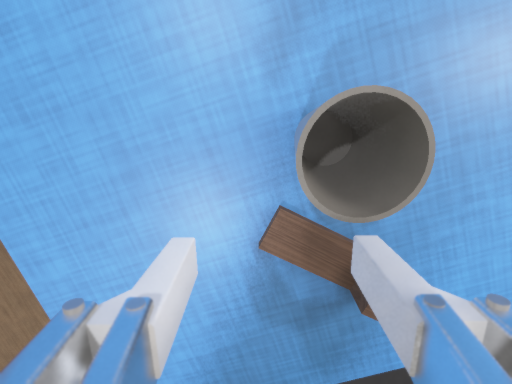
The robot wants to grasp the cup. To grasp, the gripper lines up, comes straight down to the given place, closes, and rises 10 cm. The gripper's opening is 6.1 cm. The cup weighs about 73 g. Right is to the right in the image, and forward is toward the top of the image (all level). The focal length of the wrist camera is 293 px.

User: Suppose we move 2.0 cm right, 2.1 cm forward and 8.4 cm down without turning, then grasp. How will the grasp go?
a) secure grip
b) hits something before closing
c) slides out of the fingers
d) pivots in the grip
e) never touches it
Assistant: a

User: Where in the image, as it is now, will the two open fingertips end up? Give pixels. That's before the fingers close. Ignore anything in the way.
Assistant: (251, 163) and (346, 162)

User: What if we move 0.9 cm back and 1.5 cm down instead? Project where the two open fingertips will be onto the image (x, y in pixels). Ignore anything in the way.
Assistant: (204, 258) and (339, 256)

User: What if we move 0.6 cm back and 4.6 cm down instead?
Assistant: (213, 224) and (325, 223)
